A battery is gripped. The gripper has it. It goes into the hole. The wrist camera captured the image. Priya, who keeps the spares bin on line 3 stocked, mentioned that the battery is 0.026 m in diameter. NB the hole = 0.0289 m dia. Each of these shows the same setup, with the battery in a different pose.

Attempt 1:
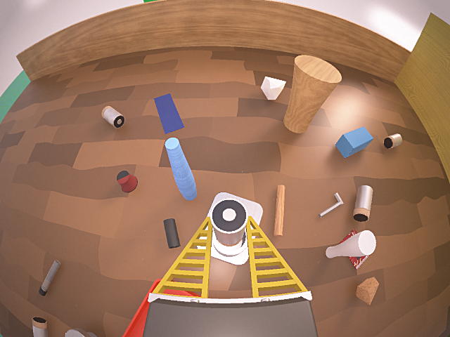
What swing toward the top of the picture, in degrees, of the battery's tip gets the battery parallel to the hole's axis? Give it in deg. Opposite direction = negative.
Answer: 4

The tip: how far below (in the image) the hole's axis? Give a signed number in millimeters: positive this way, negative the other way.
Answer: -1.6

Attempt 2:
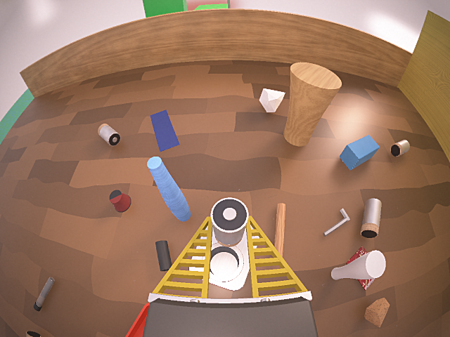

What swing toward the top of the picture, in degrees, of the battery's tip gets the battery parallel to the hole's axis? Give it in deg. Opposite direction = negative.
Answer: 0

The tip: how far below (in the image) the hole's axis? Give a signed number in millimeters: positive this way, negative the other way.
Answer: -26.2
